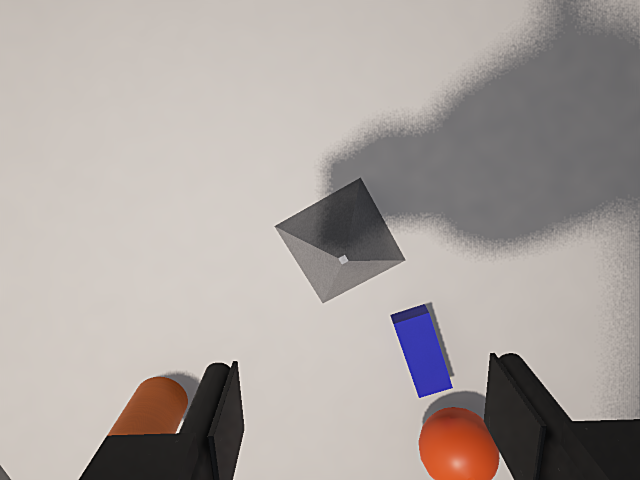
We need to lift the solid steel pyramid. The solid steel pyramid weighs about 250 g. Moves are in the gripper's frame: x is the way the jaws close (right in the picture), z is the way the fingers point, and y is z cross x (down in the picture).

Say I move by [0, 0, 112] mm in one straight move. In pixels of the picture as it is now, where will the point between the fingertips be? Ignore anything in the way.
[342, 258]

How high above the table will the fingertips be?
23 mm

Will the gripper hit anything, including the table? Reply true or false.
false
